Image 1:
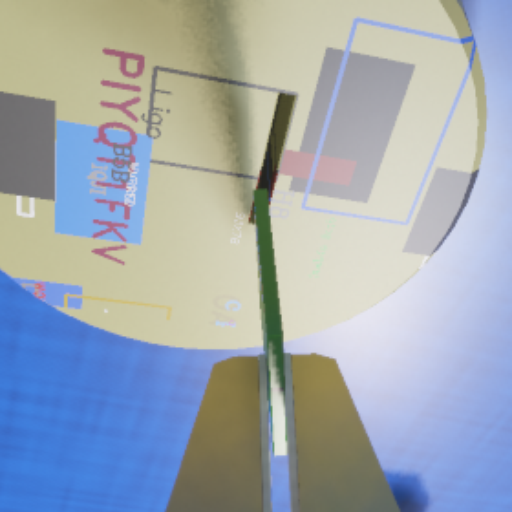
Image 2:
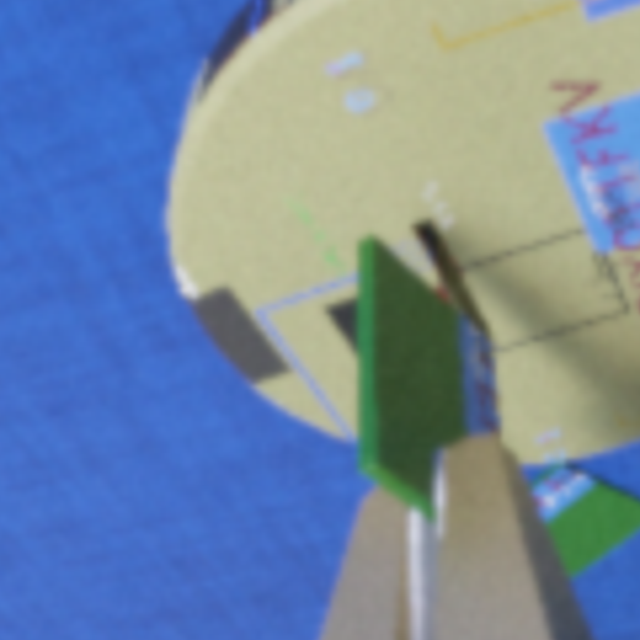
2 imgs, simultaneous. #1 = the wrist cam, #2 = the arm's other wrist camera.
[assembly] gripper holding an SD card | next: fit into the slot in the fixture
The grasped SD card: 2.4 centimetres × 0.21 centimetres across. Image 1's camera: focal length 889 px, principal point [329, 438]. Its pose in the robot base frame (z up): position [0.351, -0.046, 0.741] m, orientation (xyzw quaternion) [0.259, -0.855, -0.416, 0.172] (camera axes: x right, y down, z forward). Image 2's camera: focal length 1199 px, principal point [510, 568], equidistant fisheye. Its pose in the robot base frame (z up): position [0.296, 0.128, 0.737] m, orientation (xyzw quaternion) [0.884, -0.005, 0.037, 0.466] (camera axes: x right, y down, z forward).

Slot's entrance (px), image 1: [270, 163]
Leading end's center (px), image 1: [263, 253]
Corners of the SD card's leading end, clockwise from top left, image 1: [252, 188], [267, 187], [272, 309], [260, 310]
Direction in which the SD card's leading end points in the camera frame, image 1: [-0.11, -0.76, 0.64]
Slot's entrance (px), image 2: [458, 289]
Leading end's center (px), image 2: [429, 293]
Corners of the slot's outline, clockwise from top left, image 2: [411, 225], [430, 219], [500, 347], [483, 352]
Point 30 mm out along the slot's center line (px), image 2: [469, 469]
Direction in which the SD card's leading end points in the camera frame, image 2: [-0.08, -0.86, 0.51]
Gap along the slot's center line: 10.1 mm
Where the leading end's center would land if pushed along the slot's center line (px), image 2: [427, 238]
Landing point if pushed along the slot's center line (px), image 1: [261, 212]
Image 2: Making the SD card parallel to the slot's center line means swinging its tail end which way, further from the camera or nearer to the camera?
Nearer
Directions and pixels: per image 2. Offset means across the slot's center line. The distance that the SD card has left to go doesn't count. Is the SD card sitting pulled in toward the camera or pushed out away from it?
Pulled in toward the camera, 8.9 mm.
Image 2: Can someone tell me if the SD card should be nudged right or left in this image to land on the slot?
It should be nudged right.
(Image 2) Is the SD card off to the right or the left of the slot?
It's off to the left.
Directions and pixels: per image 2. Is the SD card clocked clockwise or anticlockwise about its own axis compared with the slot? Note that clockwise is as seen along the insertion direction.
Anticlockwise
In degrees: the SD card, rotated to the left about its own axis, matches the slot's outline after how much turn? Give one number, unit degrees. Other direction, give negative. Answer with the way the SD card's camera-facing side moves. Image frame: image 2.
-13
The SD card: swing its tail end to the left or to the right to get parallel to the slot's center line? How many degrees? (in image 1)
2° left
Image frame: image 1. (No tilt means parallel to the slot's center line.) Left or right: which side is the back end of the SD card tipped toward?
Right
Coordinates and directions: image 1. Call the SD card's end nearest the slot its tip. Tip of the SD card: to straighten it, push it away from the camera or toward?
Toward
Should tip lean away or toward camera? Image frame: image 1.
toward
